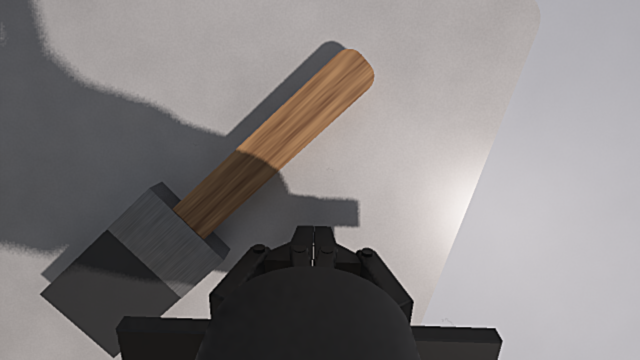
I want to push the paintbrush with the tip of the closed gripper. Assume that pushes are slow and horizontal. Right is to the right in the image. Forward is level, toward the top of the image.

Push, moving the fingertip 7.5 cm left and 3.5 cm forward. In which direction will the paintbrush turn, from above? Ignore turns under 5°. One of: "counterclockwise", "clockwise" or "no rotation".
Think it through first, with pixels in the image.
The push goes from [313, 238] to [133, 160].
In the image, it goes mostly left.
The center of mass is at [190, 222].
The push's line passes above the center of mass.
Pushing left, above the center of mass, turns it counterclockwise.
Answer: counterclockwise
